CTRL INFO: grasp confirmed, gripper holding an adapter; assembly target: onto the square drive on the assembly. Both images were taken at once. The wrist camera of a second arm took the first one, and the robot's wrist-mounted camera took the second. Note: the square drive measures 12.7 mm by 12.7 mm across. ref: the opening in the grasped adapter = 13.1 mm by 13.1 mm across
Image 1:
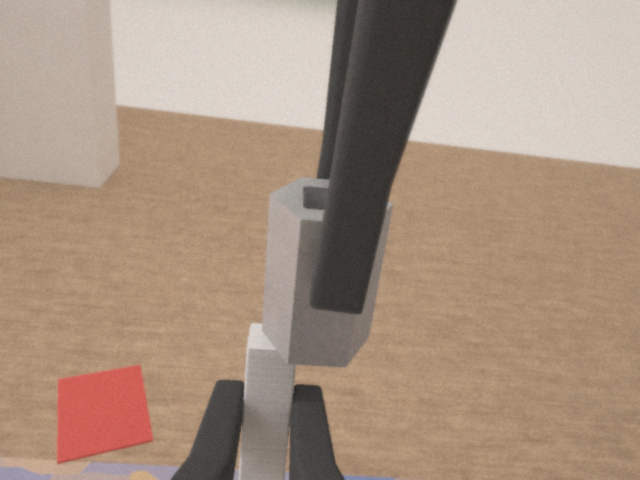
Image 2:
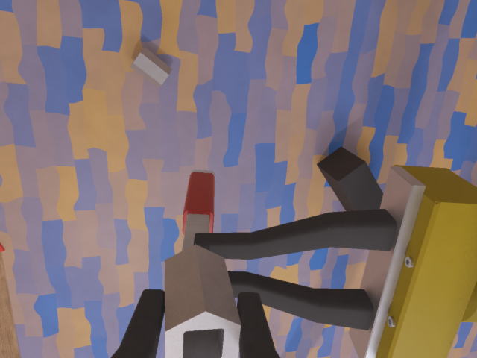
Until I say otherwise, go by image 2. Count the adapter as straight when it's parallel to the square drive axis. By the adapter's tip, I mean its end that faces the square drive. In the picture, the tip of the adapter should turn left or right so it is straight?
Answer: right
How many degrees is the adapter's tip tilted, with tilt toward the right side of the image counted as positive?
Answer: -8°
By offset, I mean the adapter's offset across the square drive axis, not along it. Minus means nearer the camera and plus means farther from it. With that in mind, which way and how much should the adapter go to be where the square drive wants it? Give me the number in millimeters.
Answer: +10.9 mm
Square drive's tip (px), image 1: x=273, y=336
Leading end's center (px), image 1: x=315, y=334
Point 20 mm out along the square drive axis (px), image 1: x=279, y=266
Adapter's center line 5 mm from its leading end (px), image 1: x=317, y=319
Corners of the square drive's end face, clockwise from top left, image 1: x=250, y=322, x=297, y=326, x=297, y=351, x=246, y=348
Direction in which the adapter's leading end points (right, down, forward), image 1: [-0.10, 0.88, 0.46]
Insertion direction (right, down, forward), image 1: [-0.10, 0.94, 0.33]
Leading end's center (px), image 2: x=194, y=272
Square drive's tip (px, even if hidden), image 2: x=191, y=290
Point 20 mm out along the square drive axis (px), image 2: x=188, y=325
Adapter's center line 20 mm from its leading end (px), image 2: x=198, y=305
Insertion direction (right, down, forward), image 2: [-0.05, -0.38, 0.92]
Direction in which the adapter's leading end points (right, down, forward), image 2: [-0.18, -0.39, 0.90]
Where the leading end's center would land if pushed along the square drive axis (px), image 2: x=194, y=269
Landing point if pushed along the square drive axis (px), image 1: x=315, y=340
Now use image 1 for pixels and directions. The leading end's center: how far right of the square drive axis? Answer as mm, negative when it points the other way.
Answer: 10.9
